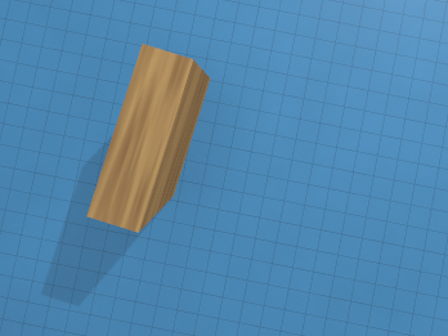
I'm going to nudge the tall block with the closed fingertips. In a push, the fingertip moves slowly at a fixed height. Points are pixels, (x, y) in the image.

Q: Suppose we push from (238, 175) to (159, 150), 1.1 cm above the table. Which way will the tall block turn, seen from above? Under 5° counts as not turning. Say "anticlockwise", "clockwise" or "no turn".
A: clockwise
